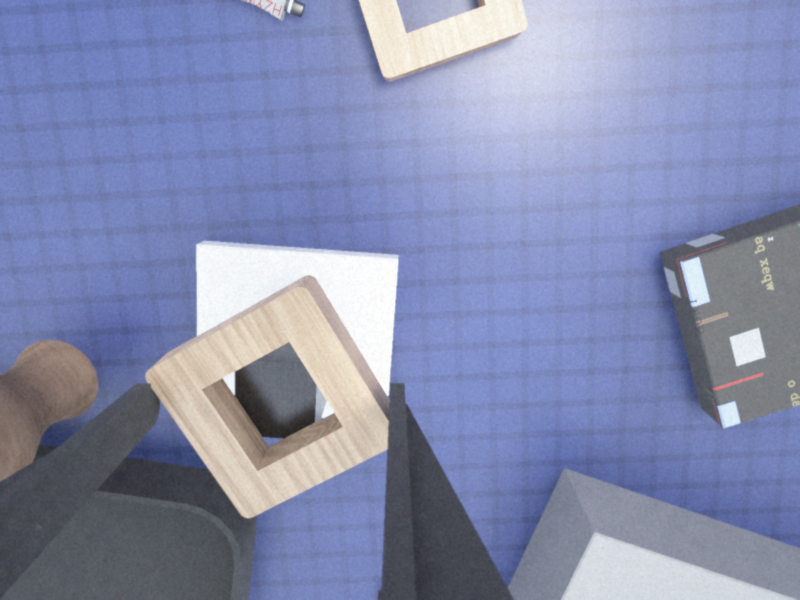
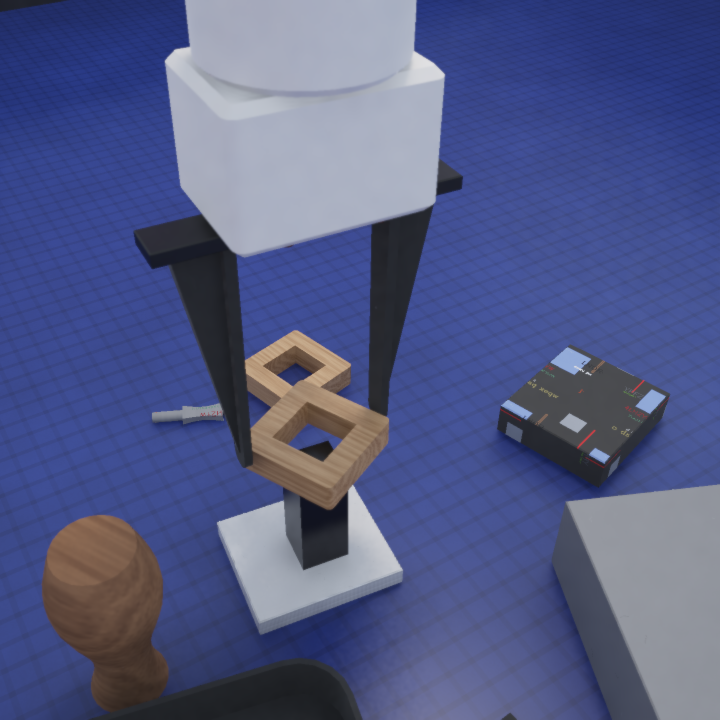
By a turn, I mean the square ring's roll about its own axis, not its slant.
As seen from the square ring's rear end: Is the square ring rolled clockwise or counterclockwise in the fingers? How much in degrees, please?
counterclockwise, 29°
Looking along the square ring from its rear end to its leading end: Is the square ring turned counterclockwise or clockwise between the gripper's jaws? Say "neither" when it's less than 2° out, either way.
counterclockwise
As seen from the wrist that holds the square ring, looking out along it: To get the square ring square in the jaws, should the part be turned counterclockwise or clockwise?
clockwise
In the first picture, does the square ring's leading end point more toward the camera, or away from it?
away
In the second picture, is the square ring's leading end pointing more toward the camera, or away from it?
away
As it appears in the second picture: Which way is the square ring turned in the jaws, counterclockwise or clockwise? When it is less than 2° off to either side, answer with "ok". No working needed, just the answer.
counterclockwise
